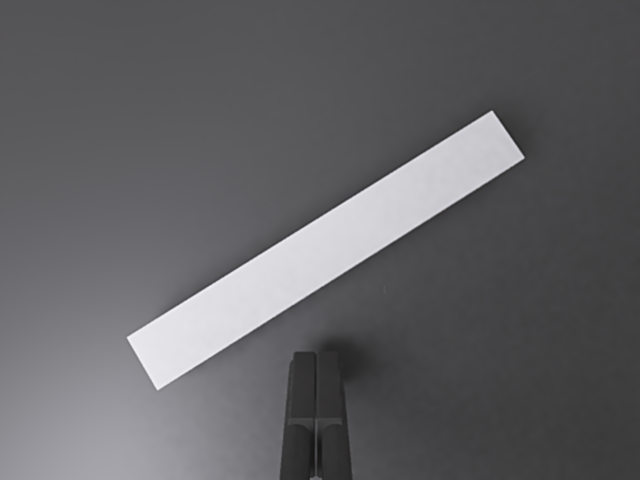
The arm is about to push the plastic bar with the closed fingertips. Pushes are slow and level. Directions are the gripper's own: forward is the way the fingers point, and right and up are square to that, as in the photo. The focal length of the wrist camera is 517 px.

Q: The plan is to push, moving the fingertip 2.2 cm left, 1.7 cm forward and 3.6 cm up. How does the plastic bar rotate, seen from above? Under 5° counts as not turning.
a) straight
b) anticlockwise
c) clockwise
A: c

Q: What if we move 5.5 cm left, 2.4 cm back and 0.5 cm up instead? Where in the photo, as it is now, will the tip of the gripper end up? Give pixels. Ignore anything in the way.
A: [126, 408]

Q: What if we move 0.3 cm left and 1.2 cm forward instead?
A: [306, 357]

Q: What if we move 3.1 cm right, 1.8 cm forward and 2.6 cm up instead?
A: [402, 284]

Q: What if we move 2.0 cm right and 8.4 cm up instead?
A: [385, 121]
